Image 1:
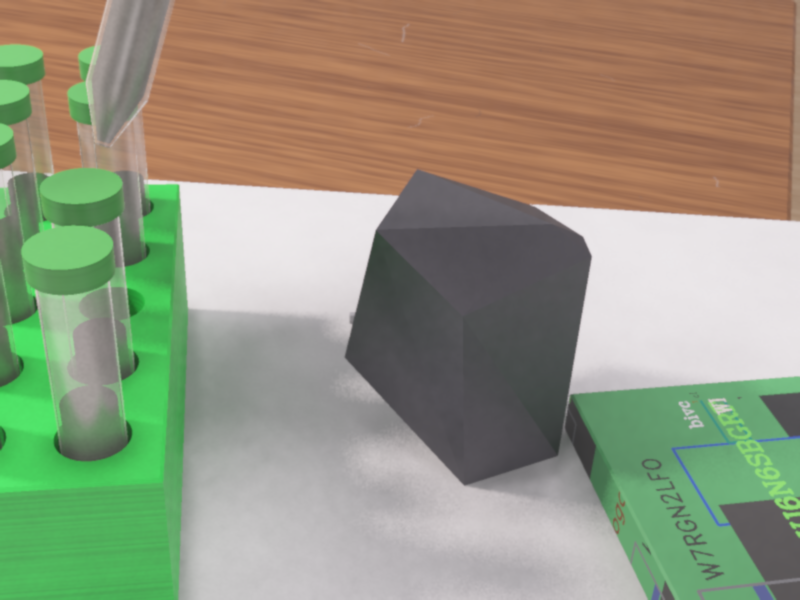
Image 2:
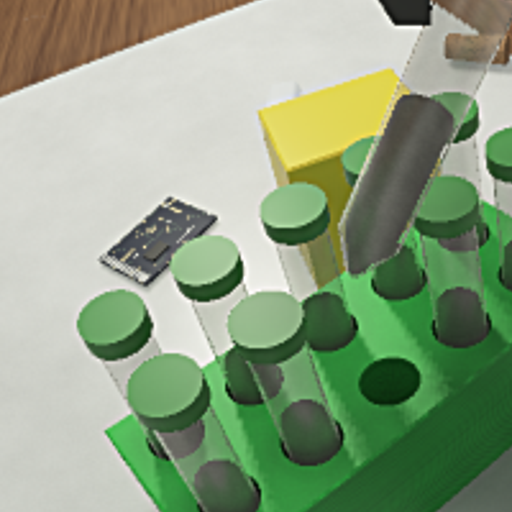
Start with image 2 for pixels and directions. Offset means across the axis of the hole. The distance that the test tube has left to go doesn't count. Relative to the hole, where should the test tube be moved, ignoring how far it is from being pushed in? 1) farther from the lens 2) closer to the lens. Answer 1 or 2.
1
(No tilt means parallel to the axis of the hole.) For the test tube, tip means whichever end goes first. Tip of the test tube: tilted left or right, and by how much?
Left by 26.1°
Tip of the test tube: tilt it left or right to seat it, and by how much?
Right by 26.1°
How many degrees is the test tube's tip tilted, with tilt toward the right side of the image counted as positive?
-26.1°
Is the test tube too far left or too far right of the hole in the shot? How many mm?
Left, 1.9 mm
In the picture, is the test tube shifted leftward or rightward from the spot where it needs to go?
It's shifted leftward.
